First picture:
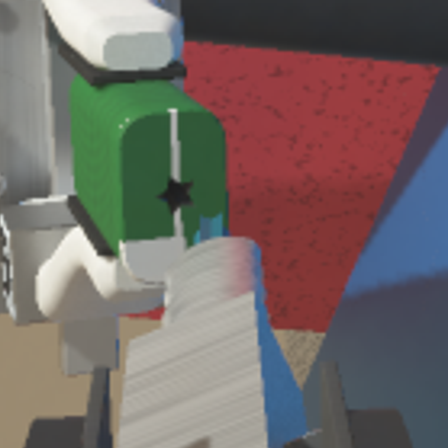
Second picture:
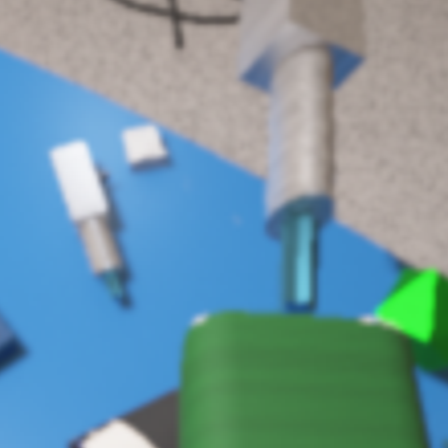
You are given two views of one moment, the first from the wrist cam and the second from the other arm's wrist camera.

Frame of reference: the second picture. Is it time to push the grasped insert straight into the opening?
Not yet. Swing the grasped insert's tail end 8° to the left and 13° further from the camera, pivoting on its tip. Roll it 22° clockwise, as seen from its tail end. Shift the grasped insert 1 mm to the left and 3 mm nearer to the camera. Then push it straight in.

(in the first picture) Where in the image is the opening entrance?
[177, 195]

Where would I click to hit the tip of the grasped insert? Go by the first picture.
[212, 228]

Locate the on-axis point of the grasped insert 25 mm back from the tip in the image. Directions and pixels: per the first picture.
[214, 315]

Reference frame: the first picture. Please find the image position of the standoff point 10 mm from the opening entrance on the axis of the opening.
[196, 215]

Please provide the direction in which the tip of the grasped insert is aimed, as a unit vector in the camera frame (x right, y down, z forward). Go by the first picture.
[-0.01, -0.25, 0.97]

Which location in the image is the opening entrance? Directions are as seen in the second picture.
[290, 361]

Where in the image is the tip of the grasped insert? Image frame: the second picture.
[297, 308]

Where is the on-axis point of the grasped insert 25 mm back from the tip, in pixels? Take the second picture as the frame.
[301, 135]

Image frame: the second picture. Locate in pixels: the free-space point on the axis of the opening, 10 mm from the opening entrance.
[282, 290]

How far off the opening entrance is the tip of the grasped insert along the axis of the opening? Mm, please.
9 mm

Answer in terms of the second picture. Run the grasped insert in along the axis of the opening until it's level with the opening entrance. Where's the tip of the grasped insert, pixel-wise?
[305, 374]

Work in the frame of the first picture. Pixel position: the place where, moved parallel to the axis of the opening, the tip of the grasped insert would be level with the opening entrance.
[193, 208]
